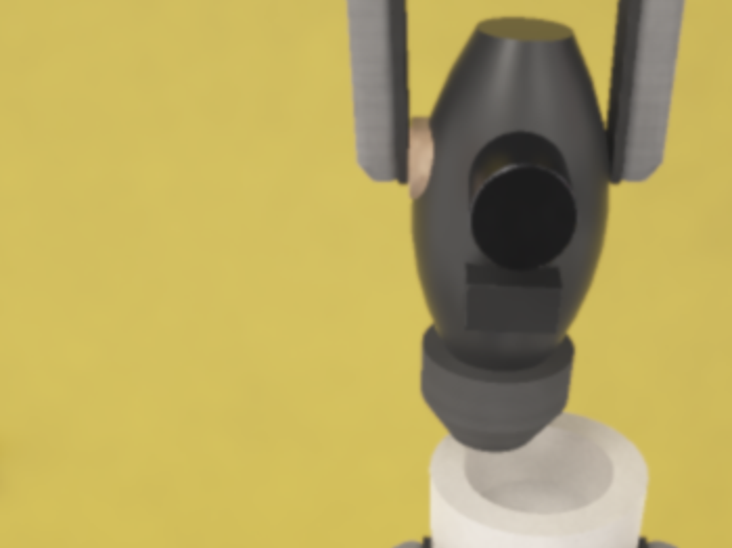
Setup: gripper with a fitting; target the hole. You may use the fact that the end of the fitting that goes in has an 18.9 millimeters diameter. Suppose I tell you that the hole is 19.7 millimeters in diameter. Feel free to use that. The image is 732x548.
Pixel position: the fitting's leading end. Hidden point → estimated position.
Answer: (491, 427)
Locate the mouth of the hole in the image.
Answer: (538, 467)
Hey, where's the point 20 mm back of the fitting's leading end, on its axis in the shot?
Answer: (503, 285)
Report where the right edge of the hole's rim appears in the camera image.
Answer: (614, 470)
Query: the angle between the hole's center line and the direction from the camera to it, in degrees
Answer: 54
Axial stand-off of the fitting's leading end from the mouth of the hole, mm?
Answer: 3.5 mm
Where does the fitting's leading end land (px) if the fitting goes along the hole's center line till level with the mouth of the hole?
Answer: (490, 449)
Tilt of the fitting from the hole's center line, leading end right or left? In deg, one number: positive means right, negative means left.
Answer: -3
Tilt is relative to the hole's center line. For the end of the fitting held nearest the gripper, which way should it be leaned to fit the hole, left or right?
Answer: left
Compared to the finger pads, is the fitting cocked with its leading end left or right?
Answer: left
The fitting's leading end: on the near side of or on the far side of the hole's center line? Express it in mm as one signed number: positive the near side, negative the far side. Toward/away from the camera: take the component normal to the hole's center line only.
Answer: -3.6
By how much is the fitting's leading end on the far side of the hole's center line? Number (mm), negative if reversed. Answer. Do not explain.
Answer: 3.6
